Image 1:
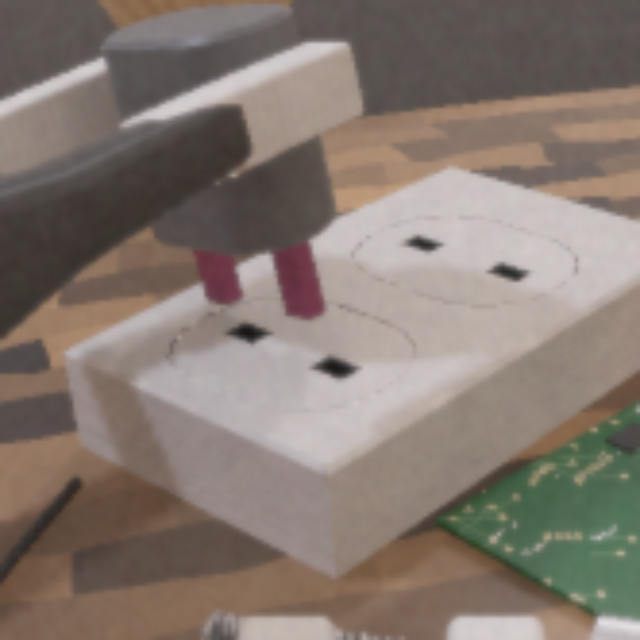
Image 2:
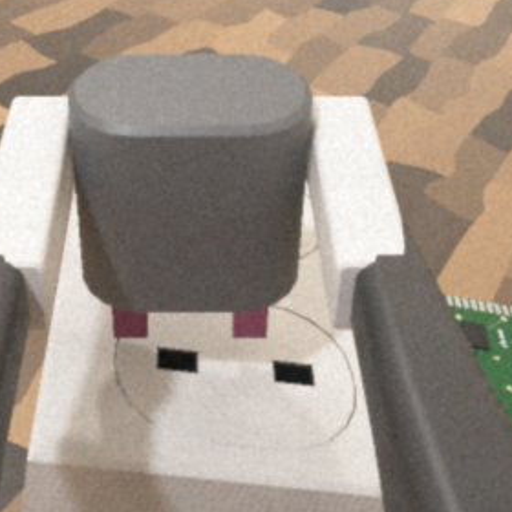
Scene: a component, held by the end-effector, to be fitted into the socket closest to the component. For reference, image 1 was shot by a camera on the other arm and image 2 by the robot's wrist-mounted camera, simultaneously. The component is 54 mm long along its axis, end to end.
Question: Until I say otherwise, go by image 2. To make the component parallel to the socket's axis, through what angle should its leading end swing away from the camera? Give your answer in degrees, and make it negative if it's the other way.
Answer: -5
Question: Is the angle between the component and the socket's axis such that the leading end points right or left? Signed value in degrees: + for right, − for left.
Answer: +8
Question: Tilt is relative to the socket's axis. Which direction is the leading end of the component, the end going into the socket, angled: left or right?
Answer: right
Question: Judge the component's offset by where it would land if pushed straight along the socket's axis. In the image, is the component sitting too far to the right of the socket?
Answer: No
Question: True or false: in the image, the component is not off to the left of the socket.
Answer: False
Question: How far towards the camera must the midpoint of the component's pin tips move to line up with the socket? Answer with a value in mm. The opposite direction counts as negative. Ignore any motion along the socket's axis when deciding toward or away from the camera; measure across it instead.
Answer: +1.3
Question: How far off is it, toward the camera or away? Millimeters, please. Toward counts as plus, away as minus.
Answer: -1.3 mm
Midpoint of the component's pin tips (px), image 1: (265, 308)
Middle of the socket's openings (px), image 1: (291, 349)
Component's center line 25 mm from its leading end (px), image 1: (232, 180)
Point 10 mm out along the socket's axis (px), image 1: (286, 299)
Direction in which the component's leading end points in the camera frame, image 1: [0.19, 0.81, 0.56]
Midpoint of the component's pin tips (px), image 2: (190, 332)
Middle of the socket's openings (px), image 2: (235, 366)
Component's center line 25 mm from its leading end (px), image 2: (190, 230)
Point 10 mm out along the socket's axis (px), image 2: (245, 327)
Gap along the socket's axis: 4.3 mm
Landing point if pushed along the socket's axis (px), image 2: (186, 348)
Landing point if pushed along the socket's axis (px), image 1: (267, 328)
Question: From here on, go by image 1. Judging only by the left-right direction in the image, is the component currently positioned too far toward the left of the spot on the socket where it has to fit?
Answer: Yes
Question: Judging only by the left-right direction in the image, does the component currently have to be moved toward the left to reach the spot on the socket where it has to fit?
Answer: No
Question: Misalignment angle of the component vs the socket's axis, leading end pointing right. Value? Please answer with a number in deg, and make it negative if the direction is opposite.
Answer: +8
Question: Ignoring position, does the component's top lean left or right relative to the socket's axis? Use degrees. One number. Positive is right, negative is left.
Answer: -8
